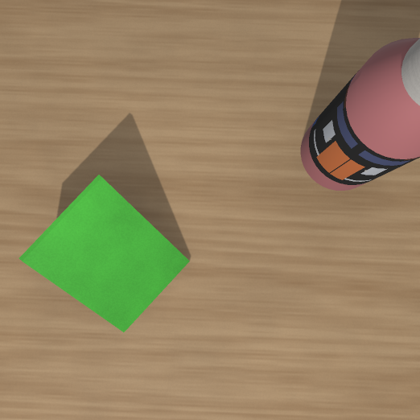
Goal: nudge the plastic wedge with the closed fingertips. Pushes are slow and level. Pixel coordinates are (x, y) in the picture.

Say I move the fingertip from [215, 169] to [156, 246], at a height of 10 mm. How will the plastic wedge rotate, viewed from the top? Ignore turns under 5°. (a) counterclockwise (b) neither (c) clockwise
c

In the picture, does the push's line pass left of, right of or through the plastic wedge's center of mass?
Right of it

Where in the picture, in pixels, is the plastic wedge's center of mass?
[103, 249]

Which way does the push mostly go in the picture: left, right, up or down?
down
